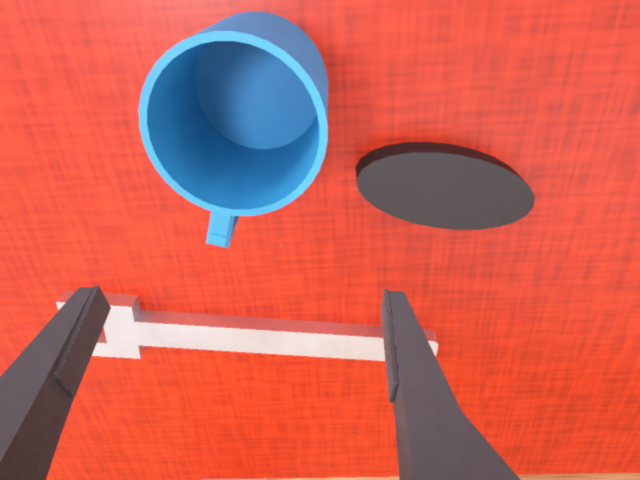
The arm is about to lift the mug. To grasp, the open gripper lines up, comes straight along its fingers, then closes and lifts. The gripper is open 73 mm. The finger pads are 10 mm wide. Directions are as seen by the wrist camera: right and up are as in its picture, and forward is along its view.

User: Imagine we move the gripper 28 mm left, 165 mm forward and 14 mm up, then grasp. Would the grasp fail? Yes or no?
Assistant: Yes

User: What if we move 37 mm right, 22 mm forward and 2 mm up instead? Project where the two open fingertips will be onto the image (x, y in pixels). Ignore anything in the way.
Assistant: [255, 282] and [490, 285]

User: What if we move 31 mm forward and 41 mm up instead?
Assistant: [149, 162] and [369, 164]

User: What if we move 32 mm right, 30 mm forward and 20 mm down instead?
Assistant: [245, 345] and [467, 348]

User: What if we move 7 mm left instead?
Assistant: [80, 296] and [356, 299]
